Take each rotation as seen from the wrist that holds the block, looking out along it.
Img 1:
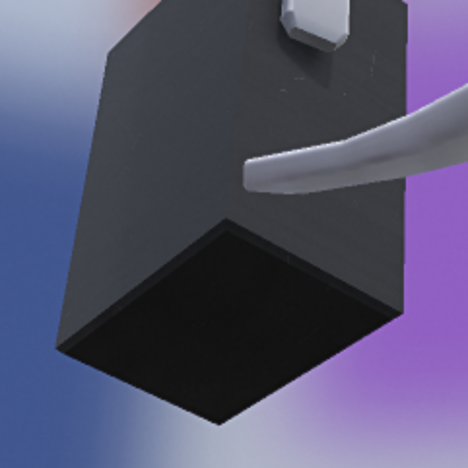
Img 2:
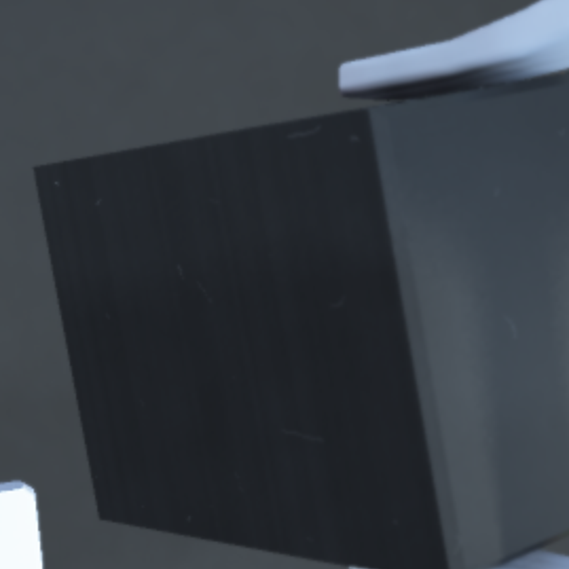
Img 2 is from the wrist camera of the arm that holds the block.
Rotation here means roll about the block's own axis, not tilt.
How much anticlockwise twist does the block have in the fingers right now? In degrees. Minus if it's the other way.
11
